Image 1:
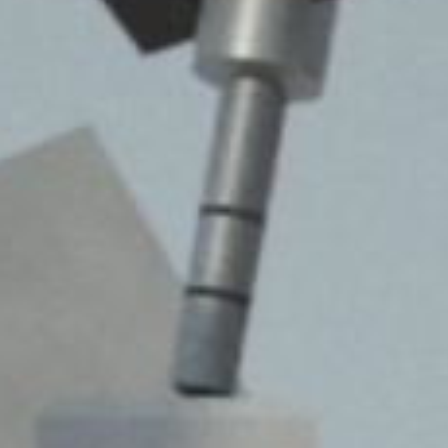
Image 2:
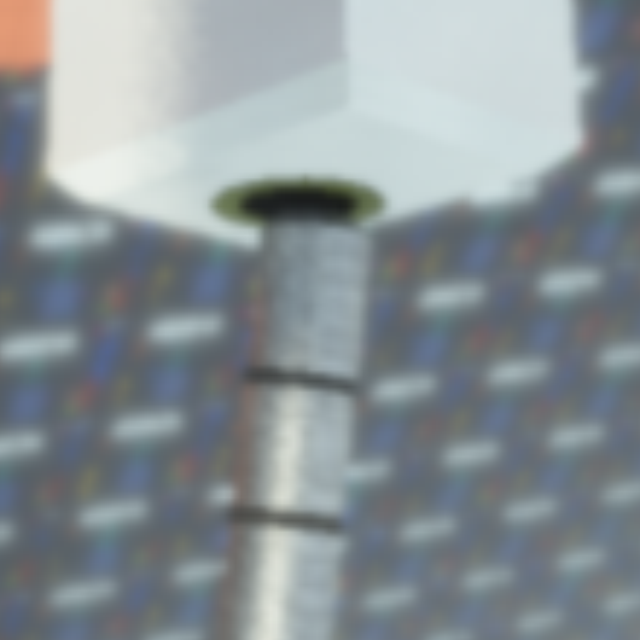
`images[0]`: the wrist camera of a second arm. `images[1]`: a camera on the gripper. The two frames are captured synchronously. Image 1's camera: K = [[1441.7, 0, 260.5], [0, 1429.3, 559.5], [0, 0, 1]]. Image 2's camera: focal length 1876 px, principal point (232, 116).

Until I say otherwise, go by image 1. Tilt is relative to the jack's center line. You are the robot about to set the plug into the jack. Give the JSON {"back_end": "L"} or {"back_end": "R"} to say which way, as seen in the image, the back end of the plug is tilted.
{"back_end": "R"}

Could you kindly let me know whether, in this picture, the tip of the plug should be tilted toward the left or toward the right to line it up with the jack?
The tip should be tilted toward the right.

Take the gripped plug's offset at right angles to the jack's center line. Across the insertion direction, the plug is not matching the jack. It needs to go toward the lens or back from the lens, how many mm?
Toward the lens, 1.3 mm.

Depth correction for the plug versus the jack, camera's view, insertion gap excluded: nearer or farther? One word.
nearer

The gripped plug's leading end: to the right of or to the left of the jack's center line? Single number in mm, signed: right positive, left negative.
-0.3

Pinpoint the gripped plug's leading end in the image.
(200, 398)

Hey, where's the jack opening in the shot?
(203, 403)

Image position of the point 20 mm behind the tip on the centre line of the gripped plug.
(238, 187)

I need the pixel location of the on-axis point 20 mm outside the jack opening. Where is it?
(202, 185)

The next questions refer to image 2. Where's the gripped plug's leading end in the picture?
(318, 217)

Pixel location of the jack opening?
(298, 204)

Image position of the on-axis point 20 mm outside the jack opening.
(303, 563)

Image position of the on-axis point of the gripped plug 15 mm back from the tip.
(289, 483)

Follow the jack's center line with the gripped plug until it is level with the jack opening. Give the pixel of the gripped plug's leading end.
(317, 208)

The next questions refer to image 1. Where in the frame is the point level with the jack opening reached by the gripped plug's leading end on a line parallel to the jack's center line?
(200, 404)

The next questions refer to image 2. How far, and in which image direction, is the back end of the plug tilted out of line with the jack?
6.9° to the left

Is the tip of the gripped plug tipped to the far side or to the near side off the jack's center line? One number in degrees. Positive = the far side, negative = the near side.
-7.9

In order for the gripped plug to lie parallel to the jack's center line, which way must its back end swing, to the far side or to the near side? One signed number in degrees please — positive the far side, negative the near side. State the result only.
-7.9

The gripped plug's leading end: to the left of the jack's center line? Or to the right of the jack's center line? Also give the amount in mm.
1.1 mm right
